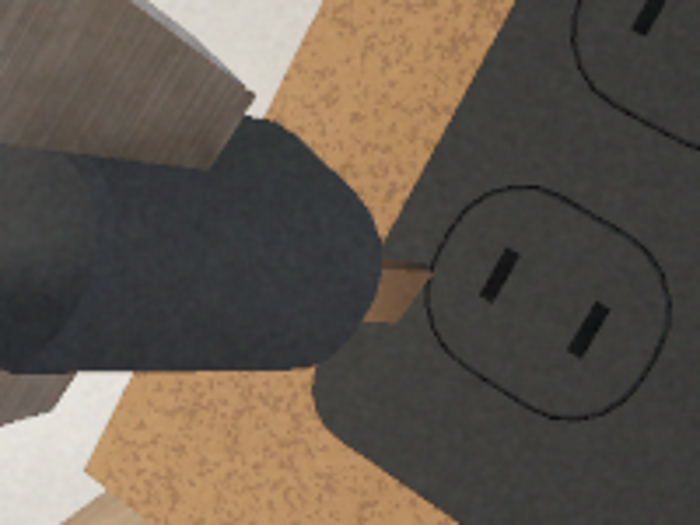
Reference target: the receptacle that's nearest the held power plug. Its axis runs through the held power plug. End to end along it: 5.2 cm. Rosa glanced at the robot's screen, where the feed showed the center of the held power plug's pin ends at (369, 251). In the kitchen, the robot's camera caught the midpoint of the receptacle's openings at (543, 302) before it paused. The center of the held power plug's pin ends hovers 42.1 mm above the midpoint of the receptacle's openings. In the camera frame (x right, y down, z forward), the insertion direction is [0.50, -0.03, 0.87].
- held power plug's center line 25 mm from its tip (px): (213, 237)
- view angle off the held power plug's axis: 32°
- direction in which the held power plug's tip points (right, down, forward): [0.62, 0.00, 0.78]
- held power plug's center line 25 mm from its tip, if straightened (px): (249, 244)
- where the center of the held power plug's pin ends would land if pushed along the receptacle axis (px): (513, 260)

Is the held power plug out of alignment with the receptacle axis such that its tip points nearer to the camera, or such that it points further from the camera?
nearer

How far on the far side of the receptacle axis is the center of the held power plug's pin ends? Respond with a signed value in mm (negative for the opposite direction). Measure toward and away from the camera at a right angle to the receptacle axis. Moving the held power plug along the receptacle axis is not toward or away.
3.9

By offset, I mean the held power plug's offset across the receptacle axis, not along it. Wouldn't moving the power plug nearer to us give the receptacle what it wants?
Yes

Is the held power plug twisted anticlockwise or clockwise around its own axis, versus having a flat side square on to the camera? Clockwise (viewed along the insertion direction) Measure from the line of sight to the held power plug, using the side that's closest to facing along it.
clockwise

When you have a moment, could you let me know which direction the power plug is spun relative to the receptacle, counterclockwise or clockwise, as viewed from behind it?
Clockwise

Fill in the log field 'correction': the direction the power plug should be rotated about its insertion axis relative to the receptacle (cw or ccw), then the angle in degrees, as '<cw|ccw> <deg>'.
ccw 9
